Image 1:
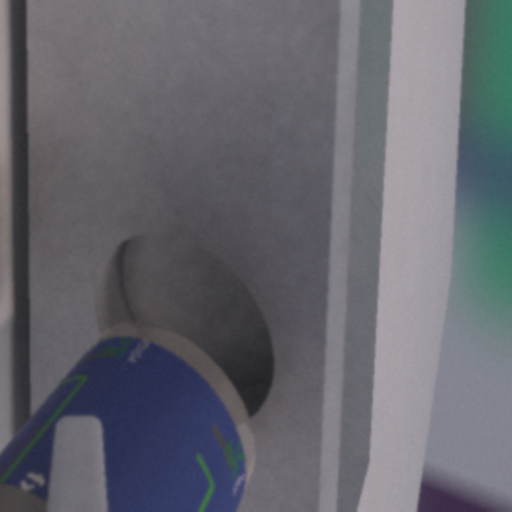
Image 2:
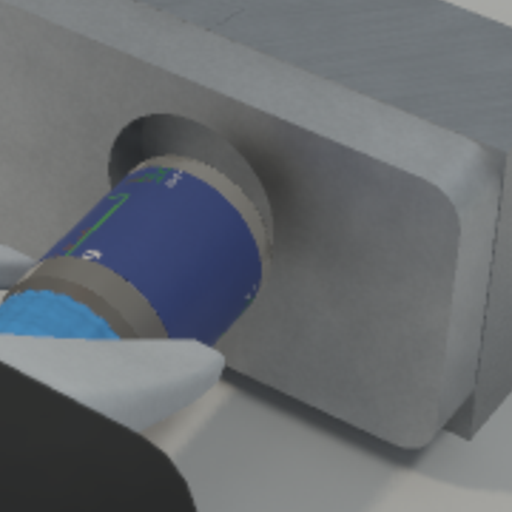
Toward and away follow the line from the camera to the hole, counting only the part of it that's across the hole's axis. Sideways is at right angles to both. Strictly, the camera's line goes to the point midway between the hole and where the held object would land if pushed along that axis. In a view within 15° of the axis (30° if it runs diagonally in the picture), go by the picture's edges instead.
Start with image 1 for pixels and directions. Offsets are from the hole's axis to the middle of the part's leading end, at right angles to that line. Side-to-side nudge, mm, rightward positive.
-4 mm

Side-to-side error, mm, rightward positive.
4 mm

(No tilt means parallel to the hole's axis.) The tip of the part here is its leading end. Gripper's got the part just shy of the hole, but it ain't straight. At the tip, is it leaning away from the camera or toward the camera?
Toward

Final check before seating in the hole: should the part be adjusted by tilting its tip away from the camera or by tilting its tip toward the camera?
It should be adjusted by tilting its tip 2° away from the camera.

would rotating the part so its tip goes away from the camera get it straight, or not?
yes

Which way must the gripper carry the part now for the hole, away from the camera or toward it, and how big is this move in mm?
Toward the camera, 4 mm.

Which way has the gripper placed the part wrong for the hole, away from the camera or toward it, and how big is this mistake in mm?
Away from the camera, 4 mm.

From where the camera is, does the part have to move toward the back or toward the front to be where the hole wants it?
front
